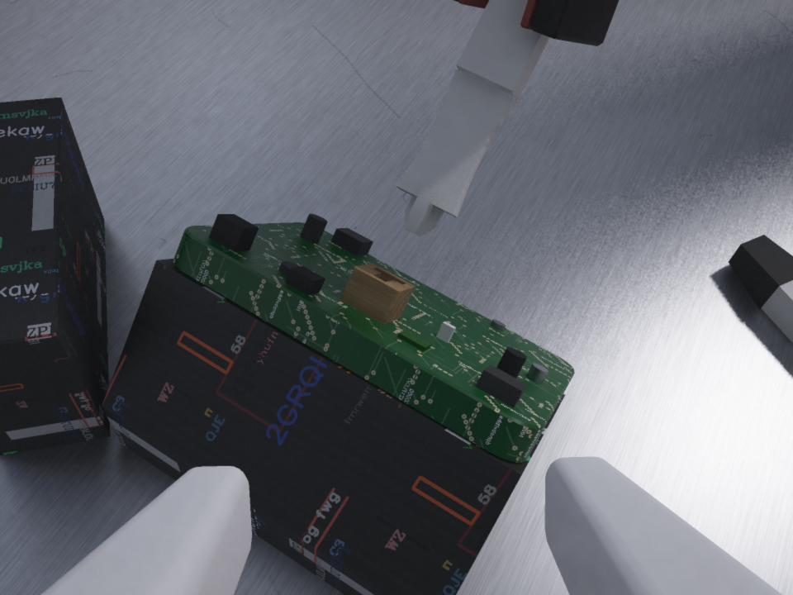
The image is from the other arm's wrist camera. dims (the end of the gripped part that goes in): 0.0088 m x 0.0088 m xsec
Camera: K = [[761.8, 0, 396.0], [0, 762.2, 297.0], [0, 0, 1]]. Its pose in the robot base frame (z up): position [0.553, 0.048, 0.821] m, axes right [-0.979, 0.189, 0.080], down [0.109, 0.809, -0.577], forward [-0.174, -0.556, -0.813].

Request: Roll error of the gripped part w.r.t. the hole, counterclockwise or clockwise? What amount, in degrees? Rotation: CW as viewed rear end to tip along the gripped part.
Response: counterclockwise, 3.6°
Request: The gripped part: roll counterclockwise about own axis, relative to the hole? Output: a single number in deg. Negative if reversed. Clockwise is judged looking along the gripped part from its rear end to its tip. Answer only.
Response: 3.6
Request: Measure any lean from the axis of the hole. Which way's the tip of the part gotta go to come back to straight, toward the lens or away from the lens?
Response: Away
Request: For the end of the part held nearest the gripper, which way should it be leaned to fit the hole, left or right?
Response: left
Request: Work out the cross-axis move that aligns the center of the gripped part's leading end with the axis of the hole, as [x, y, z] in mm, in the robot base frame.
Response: [0.4, -2.2, -1.2]
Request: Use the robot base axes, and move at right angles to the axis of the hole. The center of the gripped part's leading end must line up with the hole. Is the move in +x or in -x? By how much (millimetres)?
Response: +x, 0.4 mm
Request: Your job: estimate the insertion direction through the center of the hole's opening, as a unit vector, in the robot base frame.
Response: [0.45, 0.50, -0.74]
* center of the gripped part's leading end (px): [411, 231]
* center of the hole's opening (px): [385, 276]
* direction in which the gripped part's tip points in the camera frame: [-0.46, 0.89, 0.07]
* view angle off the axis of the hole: 76.8°
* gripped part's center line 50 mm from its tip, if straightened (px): [499, 41]
